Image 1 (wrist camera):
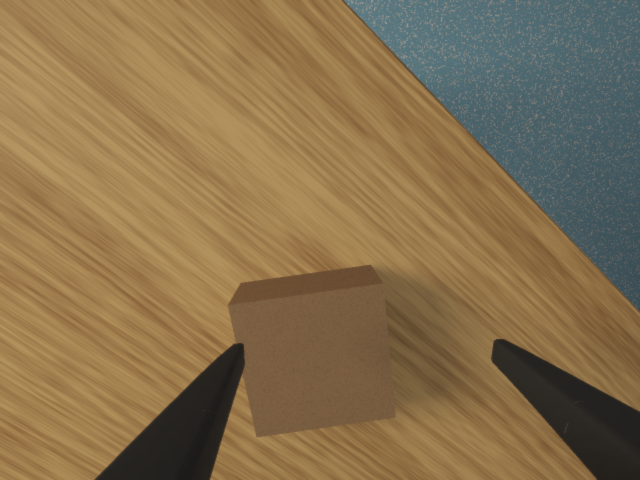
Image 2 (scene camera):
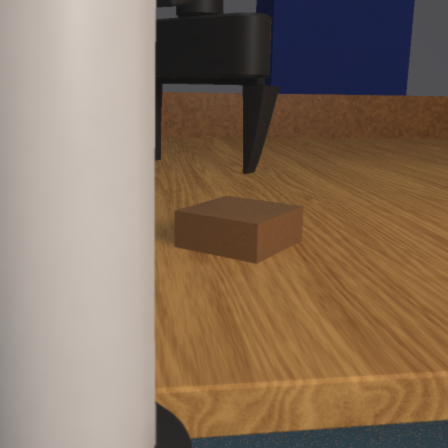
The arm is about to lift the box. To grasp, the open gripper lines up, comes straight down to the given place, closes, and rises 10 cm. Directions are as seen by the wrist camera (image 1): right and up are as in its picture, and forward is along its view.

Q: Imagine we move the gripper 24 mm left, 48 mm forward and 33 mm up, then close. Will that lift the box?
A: No.

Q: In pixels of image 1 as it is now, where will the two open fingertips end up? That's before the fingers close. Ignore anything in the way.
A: (223, 267) and (408, 266)
